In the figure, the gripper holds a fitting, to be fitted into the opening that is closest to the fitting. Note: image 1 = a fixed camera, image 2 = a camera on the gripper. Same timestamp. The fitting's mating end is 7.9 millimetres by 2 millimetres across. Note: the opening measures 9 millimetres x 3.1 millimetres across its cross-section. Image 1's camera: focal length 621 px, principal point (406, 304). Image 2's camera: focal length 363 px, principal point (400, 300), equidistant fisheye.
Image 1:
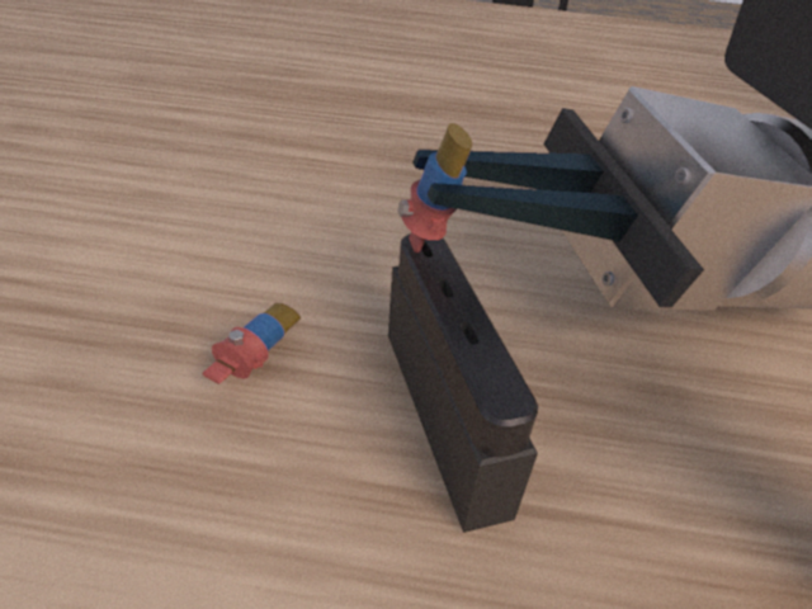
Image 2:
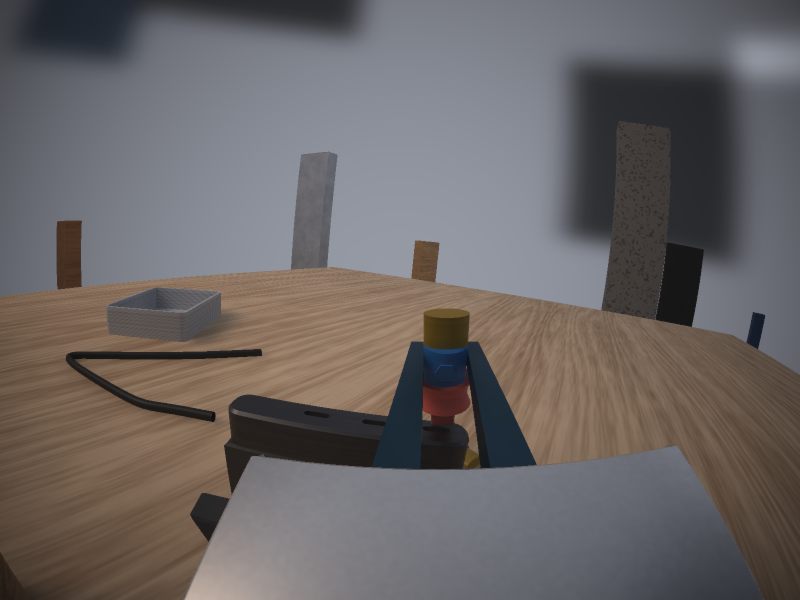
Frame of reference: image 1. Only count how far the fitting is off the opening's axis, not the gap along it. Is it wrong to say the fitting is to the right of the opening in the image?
Yes

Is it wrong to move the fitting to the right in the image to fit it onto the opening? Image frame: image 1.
No

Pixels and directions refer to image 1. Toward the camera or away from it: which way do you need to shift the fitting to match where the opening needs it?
Toward

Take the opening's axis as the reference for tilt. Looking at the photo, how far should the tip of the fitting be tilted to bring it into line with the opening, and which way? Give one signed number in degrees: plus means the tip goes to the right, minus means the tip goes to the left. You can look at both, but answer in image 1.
14°

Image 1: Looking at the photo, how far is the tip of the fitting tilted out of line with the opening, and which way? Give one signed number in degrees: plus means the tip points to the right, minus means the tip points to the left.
-14°
